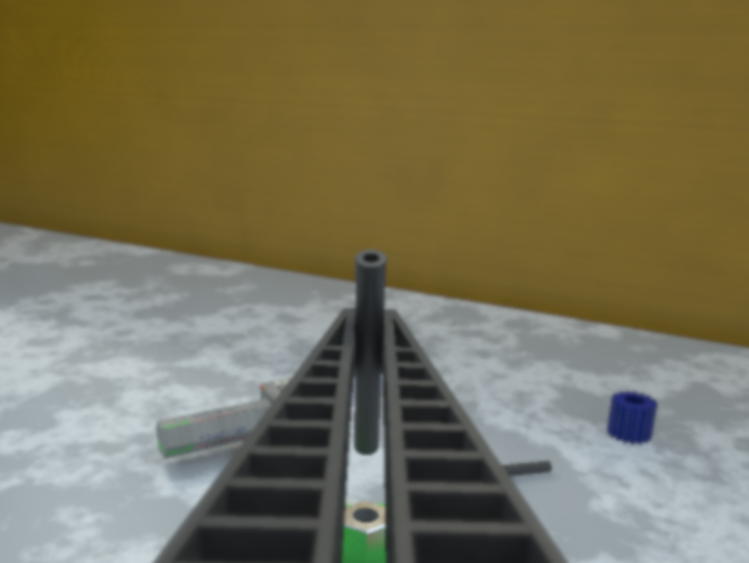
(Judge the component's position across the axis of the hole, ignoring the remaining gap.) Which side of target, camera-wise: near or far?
Far.
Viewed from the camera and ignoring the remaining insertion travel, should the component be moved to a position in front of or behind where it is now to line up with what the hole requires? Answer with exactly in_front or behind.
in_front
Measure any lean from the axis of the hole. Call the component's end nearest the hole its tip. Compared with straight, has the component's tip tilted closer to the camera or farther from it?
Farther from the camera.
